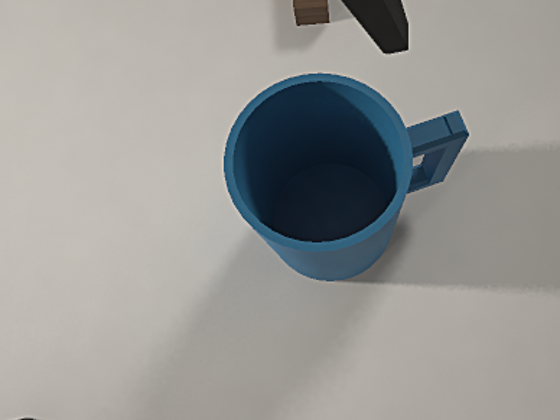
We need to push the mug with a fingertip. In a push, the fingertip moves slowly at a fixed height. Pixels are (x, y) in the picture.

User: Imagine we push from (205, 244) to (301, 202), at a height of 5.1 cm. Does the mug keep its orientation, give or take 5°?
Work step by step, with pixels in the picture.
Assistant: In the picture, it goes mostly right.
The center of mass is at (338, 194). Projected to the push's height, it's at (338, 188).
The push's line passes through the center of mass.
Pushing right, through the center of mass, slides it with almost no turn.
Answer: Yes.
